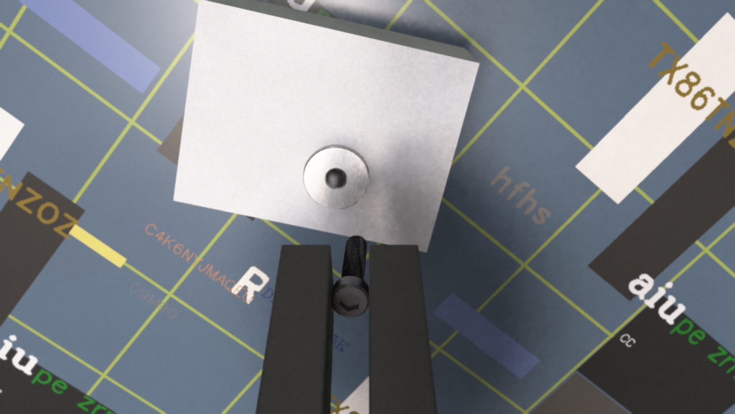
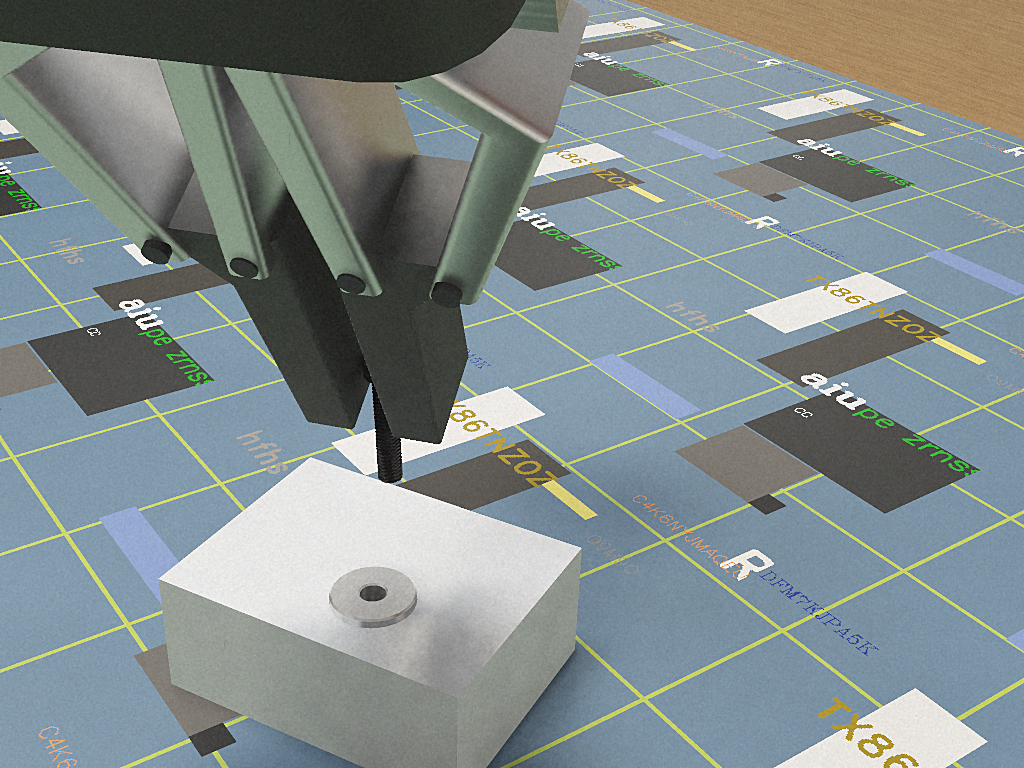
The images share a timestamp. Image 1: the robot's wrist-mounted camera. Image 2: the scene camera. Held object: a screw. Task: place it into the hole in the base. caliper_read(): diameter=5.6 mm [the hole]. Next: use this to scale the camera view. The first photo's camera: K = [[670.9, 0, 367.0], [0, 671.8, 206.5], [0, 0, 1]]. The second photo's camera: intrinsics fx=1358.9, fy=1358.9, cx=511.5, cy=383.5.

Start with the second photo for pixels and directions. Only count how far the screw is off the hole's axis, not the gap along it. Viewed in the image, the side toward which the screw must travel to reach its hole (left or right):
Left

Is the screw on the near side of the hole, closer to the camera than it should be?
Yes

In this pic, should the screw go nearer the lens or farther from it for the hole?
Farther

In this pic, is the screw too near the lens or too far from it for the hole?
Too near

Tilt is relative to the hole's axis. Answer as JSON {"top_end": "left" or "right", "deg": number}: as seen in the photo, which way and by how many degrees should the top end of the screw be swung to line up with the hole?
{"top_end": "right", "deg": 2.1}
